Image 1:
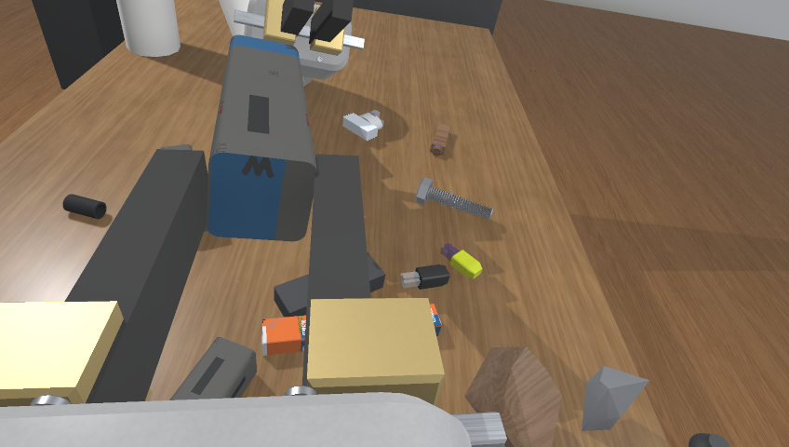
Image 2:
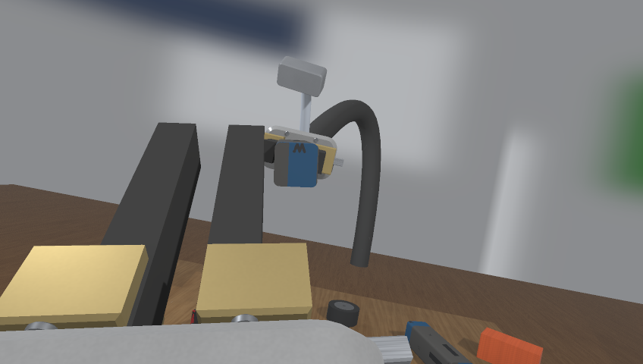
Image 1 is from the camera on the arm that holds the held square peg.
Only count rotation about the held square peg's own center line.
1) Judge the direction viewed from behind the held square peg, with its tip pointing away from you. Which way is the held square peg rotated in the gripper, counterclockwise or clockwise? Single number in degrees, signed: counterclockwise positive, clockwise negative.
-10
